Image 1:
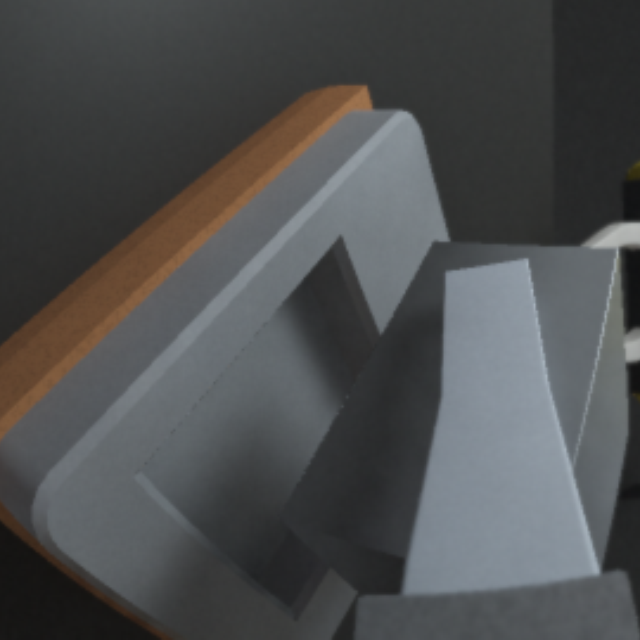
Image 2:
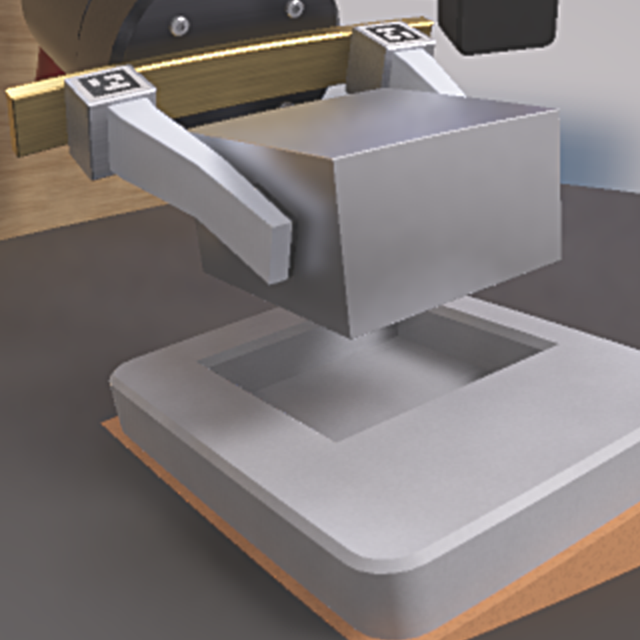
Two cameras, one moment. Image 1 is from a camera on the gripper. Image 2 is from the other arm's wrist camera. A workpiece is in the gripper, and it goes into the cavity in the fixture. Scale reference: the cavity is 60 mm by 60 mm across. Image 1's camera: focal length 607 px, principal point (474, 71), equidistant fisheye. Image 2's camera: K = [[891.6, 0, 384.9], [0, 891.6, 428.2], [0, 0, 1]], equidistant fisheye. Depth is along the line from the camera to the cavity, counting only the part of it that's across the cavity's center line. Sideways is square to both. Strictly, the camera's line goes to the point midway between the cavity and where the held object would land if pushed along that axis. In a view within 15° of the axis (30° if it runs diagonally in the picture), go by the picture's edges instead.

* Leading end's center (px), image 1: (415, 454)
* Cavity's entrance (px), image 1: (312, 445)
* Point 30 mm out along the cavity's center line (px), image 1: (446, 486)
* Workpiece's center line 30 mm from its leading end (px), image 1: (574, 478)
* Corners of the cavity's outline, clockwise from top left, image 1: (339, 247), (411, 419), (297, 612), (147, 475)
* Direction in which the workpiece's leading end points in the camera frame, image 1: [-0.94, 0.05, 0.35]
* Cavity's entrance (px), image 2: (370, 351)
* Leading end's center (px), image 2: (377, 264)
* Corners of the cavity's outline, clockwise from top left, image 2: (205, 360), (393, 293), (547, 344), (338, 436)
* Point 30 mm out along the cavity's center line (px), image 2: (355, 232)
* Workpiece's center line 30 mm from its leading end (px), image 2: (366, 136)
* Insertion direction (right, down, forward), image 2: [0.11, 0.88, 0.46]
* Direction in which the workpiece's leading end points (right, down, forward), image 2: [0.07, 0.86, 0.50]
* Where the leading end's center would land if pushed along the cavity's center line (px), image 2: (387, 353)
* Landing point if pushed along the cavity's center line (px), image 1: (319, 425)

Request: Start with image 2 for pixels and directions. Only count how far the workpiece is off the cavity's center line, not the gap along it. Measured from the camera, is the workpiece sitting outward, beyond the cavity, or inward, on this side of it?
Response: Inward

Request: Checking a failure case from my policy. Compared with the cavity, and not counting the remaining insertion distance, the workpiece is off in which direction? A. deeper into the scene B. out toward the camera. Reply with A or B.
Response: B

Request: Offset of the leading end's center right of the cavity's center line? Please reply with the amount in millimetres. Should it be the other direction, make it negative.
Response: 4.0

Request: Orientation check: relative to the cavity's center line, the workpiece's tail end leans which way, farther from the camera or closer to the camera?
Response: Closer

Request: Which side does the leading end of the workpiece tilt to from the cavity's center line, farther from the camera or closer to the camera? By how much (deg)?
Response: Farther, 3°

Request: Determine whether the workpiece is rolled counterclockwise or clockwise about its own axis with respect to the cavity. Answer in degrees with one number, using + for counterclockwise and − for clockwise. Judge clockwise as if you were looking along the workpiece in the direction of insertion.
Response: 2

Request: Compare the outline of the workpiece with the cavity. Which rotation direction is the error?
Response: Counterclockwise

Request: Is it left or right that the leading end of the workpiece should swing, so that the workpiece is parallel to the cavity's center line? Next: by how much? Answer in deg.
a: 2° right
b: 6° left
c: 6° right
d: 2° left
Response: a

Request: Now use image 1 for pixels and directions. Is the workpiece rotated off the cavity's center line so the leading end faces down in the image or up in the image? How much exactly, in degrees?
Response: Down, 3°

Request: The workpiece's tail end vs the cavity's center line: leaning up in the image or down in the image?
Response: Up
